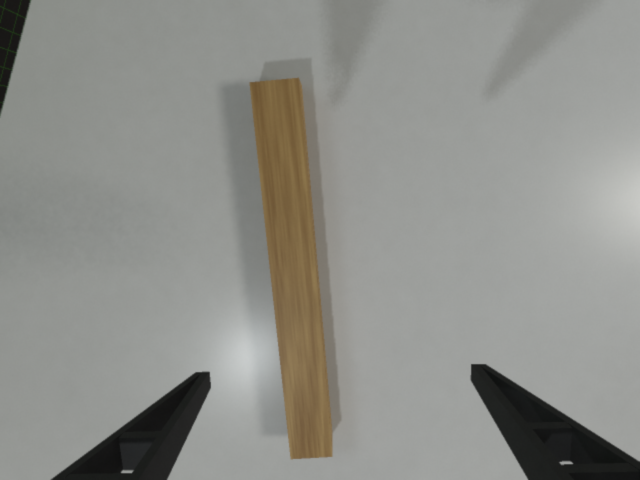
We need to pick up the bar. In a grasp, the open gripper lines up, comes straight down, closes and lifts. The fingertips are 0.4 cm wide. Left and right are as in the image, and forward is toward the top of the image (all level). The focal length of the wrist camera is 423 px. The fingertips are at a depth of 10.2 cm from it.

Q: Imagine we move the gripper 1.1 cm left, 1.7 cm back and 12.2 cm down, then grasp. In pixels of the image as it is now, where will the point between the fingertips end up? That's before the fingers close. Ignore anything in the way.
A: [313, 291]

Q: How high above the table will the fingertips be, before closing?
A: 0.9 cm

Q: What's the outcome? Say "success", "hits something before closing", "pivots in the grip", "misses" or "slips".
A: success

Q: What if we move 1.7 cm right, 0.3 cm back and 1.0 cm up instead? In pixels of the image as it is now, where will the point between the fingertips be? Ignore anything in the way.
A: [417, 409]

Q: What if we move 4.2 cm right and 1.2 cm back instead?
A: [511, 422]

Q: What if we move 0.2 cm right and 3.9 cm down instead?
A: [344, 317]
